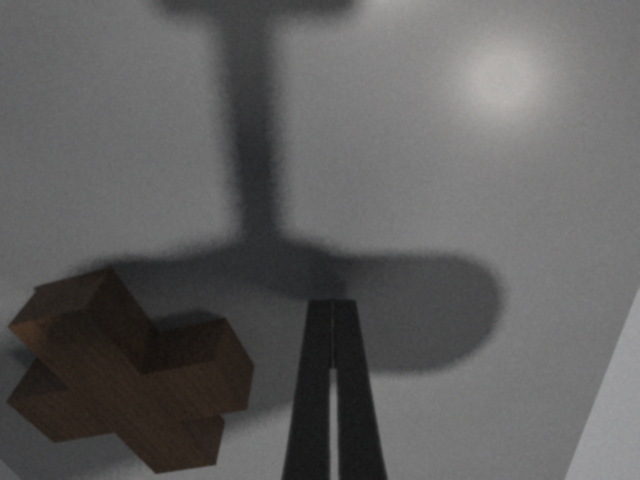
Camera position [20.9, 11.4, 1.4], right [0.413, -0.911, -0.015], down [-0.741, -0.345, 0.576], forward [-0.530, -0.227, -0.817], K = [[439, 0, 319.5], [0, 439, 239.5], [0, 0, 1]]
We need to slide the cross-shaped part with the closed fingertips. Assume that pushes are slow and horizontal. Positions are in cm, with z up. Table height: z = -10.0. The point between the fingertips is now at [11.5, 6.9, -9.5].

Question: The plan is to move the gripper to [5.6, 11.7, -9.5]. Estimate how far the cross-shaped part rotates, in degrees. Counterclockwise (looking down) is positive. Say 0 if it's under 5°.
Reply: 0

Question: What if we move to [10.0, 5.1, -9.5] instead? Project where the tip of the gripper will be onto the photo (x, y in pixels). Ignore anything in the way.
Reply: [356, 347]
